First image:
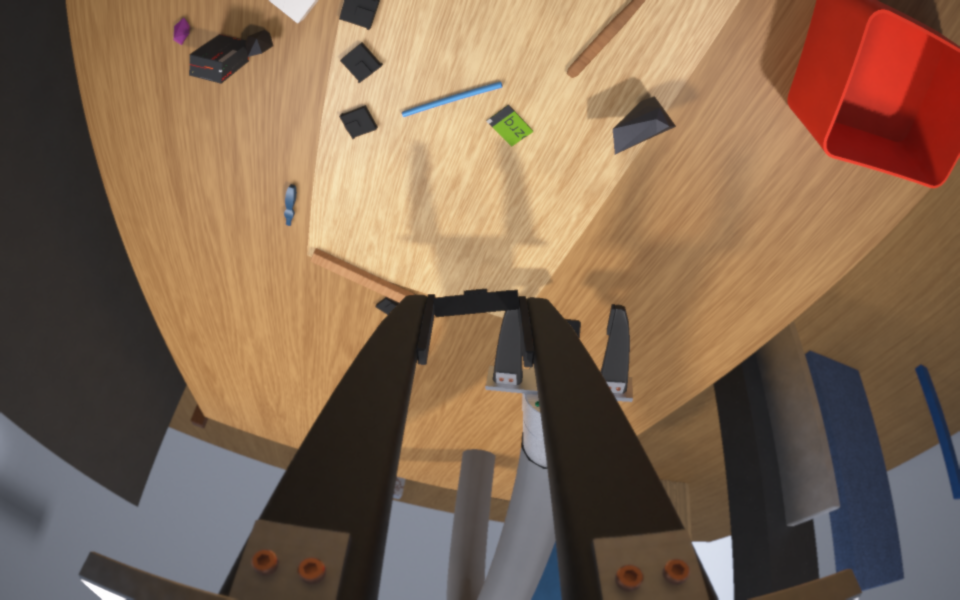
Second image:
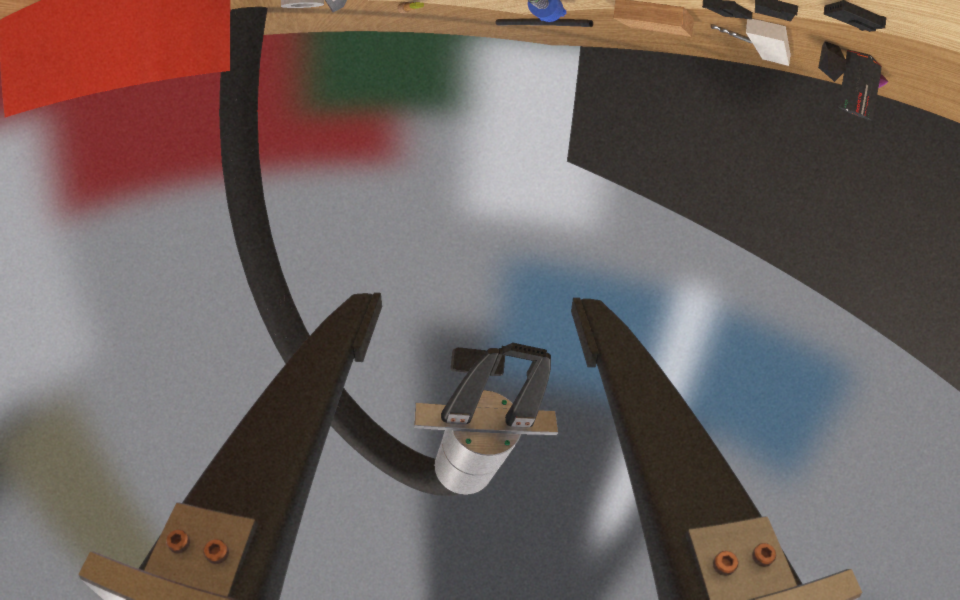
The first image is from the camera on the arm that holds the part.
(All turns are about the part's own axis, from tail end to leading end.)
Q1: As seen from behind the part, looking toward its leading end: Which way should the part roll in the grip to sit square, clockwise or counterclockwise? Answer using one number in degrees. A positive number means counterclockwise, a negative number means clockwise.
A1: -7
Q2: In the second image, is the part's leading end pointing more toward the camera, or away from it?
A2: Toward
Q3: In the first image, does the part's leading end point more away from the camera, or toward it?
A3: Away
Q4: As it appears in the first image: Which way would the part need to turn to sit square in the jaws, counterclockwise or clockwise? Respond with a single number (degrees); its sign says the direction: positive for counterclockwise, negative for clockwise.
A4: -7
